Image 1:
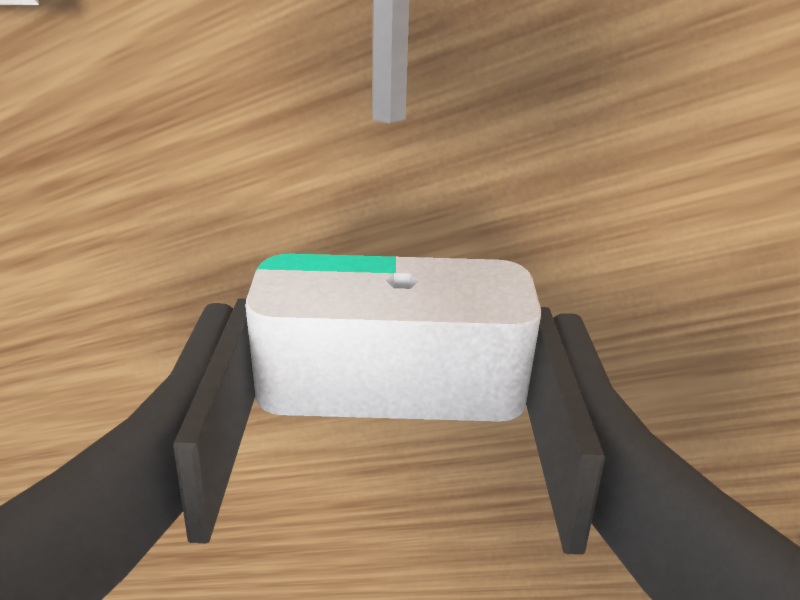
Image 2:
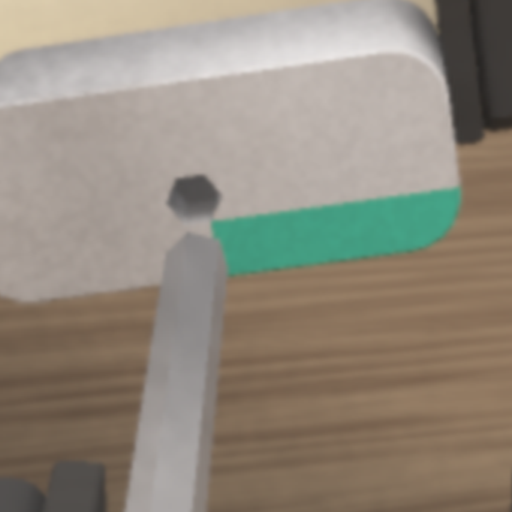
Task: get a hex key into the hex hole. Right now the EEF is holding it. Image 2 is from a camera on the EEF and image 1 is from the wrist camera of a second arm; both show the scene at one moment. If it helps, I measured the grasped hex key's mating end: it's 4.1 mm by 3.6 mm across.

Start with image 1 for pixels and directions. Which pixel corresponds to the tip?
(388, 118)

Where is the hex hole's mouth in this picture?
(402, 280)

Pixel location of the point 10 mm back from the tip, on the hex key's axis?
(390, 24)

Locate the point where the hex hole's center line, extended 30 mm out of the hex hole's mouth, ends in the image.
(410, 52)

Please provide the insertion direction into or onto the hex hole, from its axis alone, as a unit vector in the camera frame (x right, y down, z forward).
[-0.02, 0.84, 0.55]

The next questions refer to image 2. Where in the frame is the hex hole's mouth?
(194, 199)

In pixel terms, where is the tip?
(197, 259)

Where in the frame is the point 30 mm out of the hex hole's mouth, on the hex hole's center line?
(166, 353)

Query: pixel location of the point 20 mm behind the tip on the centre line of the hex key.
(180, 396)

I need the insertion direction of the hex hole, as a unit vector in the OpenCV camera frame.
[0.03, -0.41, 0.91]

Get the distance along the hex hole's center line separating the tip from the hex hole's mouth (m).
0.0237

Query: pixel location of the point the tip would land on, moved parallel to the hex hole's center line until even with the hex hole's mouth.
(215, 148)

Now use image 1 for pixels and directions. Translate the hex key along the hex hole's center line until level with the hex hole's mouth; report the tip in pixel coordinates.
(384, 295)

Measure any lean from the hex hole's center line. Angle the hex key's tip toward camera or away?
away

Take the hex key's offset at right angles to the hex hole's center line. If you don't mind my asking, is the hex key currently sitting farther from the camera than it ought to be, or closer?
closer

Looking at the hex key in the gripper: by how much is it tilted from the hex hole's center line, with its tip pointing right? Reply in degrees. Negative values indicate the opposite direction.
0

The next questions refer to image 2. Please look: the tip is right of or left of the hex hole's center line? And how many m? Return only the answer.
0.0009 m right

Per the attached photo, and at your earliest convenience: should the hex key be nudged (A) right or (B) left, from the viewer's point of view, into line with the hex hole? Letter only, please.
B
